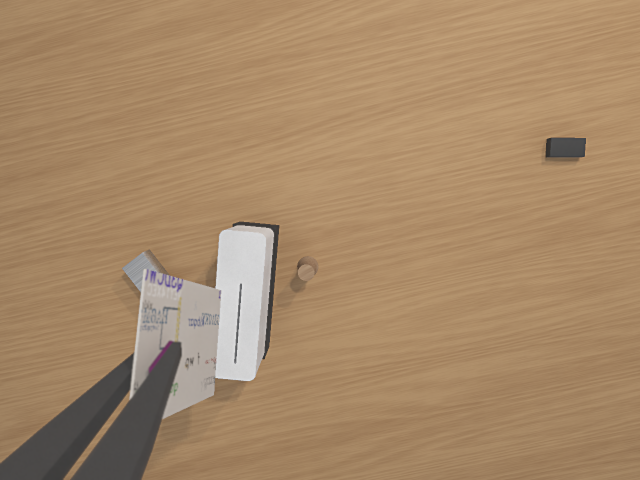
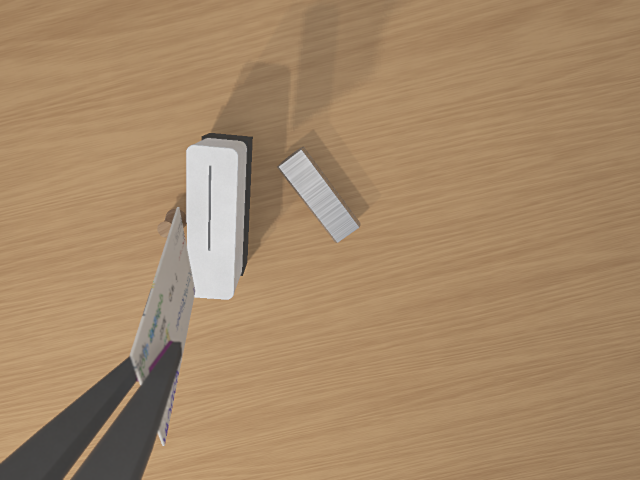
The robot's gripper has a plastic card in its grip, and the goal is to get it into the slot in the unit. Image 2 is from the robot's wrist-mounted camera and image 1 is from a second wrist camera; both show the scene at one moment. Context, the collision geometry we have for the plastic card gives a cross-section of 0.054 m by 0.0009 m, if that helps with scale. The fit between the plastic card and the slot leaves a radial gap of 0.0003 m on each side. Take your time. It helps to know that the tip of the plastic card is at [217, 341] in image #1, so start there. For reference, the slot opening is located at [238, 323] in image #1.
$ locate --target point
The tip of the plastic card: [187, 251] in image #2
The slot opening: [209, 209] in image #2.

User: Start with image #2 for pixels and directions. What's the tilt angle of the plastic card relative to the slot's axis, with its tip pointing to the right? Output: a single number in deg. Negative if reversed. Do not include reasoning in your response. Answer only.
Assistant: -4
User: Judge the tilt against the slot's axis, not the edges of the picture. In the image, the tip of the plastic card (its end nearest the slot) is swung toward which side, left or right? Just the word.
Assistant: left
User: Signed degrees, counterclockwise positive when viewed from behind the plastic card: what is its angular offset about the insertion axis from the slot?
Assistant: +5
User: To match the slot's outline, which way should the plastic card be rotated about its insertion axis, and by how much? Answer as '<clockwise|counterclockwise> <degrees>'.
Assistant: clockwise 5
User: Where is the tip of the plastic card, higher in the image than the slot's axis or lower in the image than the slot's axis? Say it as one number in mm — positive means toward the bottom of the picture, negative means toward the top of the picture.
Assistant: +7
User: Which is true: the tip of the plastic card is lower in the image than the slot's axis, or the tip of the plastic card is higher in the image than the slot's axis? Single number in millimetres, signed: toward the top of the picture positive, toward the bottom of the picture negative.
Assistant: -7
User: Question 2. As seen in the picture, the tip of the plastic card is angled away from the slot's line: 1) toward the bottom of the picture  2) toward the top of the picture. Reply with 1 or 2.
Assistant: 2
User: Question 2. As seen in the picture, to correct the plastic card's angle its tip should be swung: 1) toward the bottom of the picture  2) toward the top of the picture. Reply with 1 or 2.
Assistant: 1
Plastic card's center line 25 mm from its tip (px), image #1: [200, 342]
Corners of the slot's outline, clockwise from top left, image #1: [239, 284], [242, 284], [236, 362], [233, 362]
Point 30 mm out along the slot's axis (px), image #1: [227, 339]
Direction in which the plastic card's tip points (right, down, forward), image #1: [0.08, 0.20, 0.98]
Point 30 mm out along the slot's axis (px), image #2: [198, 223]
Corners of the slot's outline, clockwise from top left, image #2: [208, 166], [211, 167], [210, 249], [207, 249]
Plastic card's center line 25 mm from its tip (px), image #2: [178, 285]
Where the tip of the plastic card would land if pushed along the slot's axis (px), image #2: [209, 221]
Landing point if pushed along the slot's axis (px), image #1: [238, 312]
